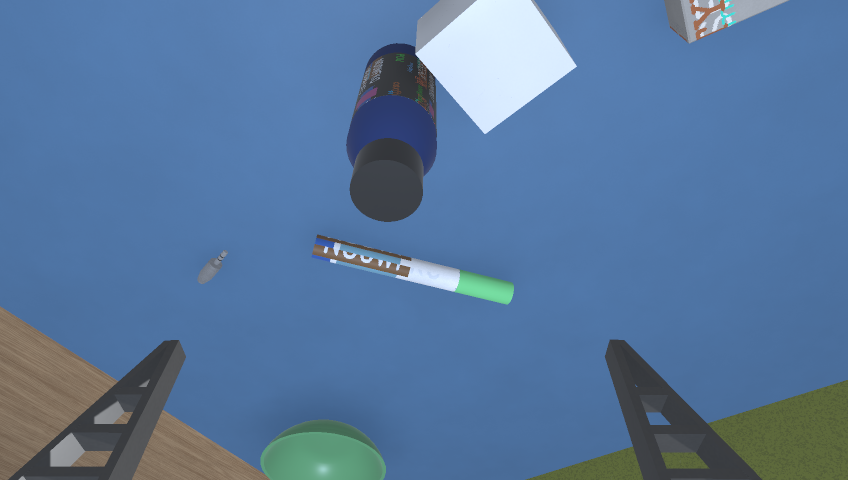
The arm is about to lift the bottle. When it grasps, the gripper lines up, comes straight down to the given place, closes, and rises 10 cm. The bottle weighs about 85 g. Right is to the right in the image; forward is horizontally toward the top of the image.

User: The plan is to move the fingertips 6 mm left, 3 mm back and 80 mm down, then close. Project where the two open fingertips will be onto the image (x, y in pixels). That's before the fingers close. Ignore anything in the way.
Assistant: (246, 191) and (533, 190)

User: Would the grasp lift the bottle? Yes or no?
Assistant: No

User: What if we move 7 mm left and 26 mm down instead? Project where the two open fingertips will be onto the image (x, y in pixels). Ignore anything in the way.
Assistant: (191, 279) and (559, 278)

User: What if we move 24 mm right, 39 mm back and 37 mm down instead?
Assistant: (318, 343) and (625, 343)
